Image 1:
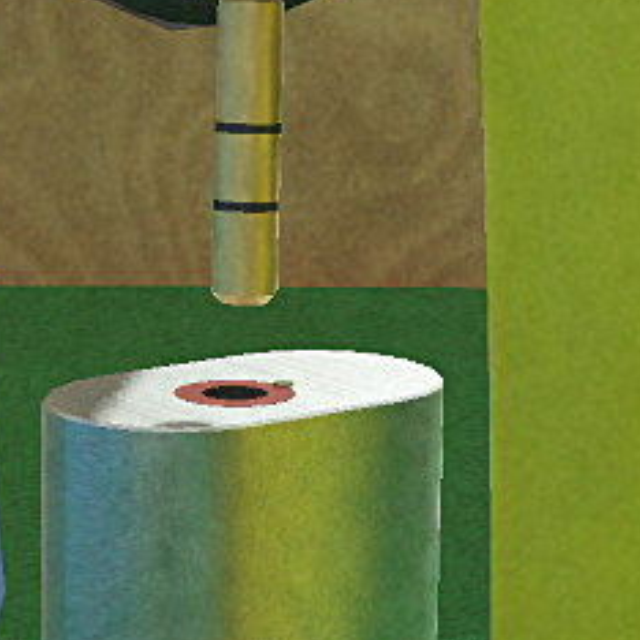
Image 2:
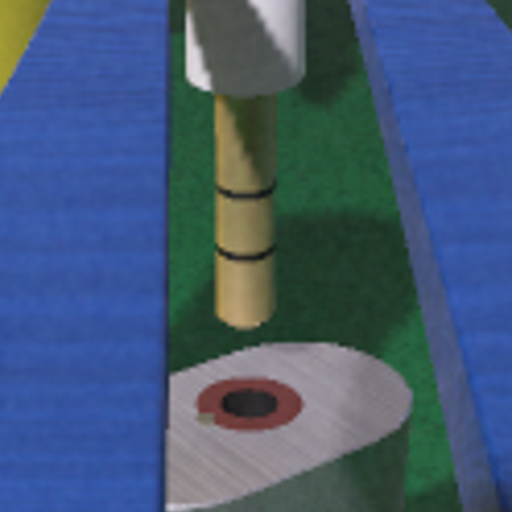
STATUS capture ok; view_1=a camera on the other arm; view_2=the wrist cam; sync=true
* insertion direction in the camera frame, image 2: [0.04, 0.96, 0.26]
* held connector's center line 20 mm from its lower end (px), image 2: [245, 157]

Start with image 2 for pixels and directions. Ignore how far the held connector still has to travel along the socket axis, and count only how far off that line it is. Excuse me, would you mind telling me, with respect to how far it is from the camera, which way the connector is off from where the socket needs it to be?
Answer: Too far from the camera

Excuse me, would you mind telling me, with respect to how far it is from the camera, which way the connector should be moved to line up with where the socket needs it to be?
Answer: Nearer the camera
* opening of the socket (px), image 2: [249, 403]
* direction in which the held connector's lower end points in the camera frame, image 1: [-0.03, 0.99, 0.12]
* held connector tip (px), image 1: [243, 302]
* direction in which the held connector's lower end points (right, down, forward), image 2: [0.06, 0.94, 0.33]

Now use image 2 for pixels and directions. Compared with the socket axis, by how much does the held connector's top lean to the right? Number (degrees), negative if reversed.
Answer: -1

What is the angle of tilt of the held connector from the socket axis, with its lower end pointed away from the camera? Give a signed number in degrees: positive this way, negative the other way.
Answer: 4

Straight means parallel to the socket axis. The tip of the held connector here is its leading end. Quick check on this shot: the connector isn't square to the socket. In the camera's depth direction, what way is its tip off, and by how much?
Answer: Away from the camera, 4°
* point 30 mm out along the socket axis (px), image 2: [255, 157]
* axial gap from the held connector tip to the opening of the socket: 9.6 mm
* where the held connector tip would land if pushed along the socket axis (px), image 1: [242, 399]
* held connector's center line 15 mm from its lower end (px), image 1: [247, 147]
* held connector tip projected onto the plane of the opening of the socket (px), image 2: [243, 392]
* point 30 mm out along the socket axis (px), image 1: [238, 89]
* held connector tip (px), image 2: [245, 317]
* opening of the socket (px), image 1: [234, 393]
